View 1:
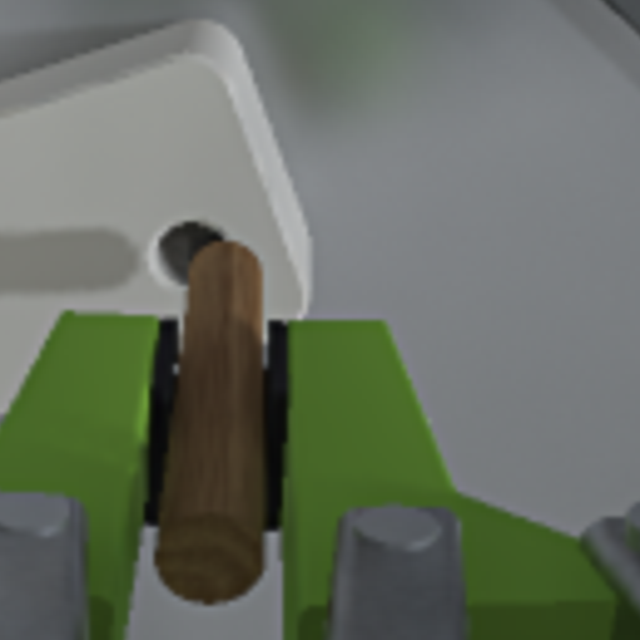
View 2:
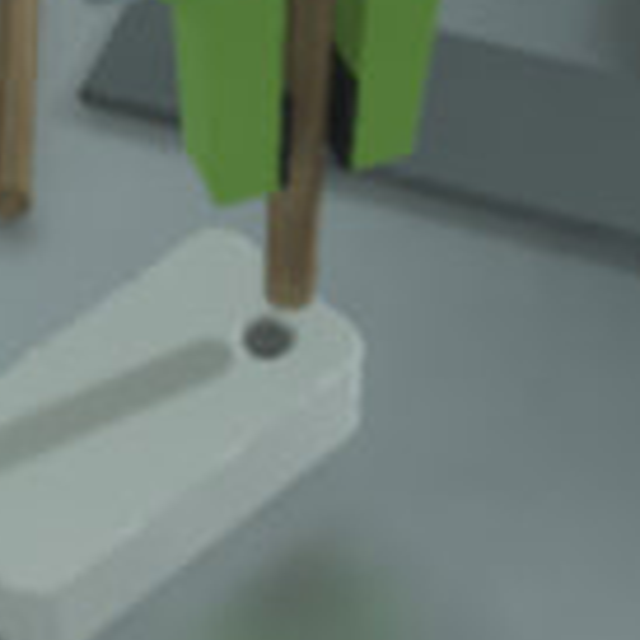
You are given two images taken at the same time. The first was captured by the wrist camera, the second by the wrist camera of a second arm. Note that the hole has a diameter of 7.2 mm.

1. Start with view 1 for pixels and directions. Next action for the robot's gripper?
Move the held item 4 mm to the left and 1 mm further from the camera. Then push it straight in.
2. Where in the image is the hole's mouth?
[191, 257]
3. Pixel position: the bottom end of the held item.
[225, 274]
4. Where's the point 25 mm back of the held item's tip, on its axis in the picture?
[220, 375]
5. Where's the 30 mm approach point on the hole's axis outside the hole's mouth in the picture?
[164, 381]
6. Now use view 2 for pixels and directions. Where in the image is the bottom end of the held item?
[289, 291]
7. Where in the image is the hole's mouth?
[265, 335]
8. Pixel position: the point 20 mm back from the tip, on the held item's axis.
[295, 184]
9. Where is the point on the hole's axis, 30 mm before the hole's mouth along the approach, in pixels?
[266, 183]
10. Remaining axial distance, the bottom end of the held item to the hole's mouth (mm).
7 mm
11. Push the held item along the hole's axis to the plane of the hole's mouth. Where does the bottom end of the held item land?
[288, 322]
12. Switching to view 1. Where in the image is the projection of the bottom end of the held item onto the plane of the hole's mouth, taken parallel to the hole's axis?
[229, 251]
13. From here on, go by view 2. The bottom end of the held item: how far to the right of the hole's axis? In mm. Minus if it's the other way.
3
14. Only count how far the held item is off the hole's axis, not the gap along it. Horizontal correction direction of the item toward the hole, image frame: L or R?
L
